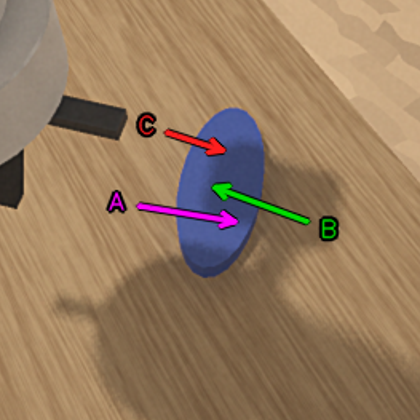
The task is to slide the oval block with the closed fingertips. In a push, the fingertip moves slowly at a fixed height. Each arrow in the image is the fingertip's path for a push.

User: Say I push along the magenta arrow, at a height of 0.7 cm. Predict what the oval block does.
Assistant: It slides, and turns counterclockwise by about 40° (seen from above).
